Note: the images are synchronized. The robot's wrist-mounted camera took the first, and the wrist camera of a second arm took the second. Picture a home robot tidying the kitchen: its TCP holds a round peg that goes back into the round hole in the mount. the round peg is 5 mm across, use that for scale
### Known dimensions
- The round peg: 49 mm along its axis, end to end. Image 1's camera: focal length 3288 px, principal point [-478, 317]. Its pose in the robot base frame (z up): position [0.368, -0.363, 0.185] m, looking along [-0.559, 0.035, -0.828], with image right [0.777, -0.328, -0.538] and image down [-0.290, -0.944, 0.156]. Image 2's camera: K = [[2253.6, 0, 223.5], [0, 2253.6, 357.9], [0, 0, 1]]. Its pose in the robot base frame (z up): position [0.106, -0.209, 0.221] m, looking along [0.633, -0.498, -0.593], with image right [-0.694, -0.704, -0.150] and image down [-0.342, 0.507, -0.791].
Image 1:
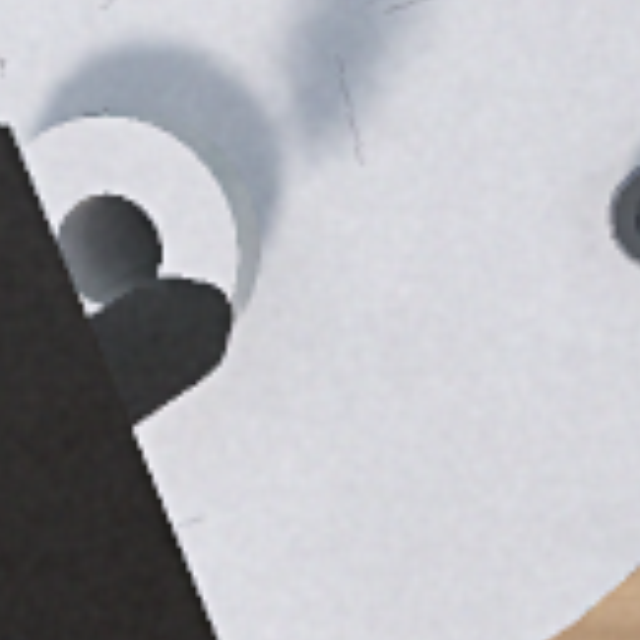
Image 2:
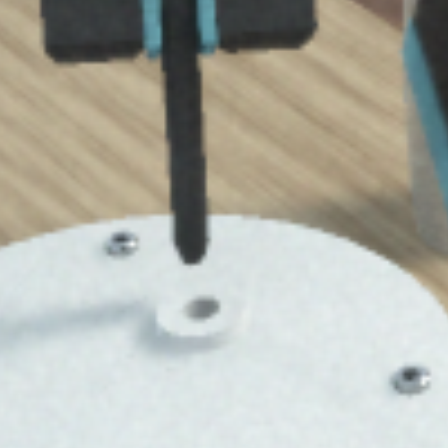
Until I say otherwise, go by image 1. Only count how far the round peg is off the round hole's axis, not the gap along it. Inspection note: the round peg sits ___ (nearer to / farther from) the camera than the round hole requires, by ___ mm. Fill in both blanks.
Nearer to, 4.8 mm

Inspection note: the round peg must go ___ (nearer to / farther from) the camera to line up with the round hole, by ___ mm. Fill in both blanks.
Farther from, 4.8 mm

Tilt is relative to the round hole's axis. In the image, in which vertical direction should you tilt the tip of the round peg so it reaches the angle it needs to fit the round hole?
Down

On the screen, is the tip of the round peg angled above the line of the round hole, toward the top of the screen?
Yes

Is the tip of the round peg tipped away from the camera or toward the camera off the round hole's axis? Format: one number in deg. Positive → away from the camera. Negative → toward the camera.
-4
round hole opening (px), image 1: [108, 249]
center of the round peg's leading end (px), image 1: [201, 312]
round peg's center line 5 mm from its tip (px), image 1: [155, 342]
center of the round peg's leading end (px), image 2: [192, 259]
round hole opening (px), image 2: [201, 308]
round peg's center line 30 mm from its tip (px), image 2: [181, 66]
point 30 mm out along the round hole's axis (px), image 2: [164, 120]
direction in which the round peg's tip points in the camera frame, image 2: [0.04, 0.81, 0.59]
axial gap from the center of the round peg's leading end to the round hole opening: 3.9 mm
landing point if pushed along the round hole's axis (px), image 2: [197, 282]
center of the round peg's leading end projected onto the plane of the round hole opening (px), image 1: [233, 299]
